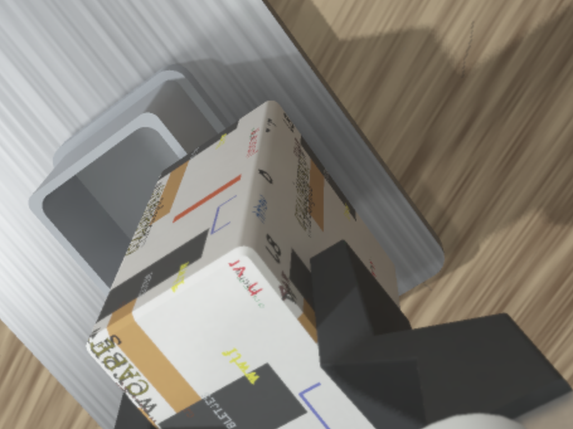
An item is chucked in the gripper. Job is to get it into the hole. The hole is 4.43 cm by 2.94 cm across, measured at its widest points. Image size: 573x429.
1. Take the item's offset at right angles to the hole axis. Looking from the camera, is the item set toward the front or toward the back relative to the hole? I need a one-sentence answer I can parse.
It is set toward the front.
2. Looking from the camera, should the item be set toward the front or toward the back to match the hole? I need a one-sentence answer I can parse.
It should be set toward the back.
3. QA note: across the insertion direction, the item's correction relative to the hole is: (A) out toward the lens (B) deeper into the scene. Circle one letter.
B
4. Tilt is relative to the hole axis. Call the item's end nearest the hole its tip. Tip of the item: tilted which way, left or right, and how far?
2° to the left
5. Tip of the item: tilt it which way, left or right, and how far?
2° to the right
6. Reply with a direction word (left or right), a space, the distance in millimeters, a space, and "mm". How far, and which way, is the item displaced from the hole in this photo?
right 19.6 mm
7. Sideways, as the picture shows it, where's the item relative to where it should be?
Too far right
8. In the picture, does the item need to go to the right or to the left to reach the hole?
It needs to go to the left.
